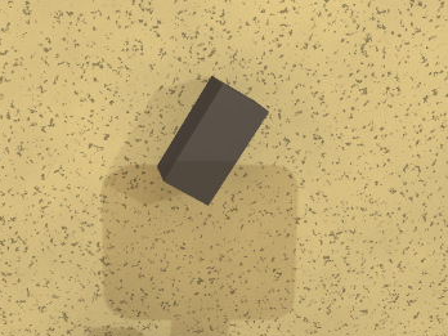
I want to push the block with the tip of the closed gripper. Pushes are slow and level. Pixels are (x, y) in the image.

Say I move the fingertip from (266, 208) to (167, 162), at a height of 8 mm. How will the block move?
It slides, and turns clockwise by about 50° (seen from above).
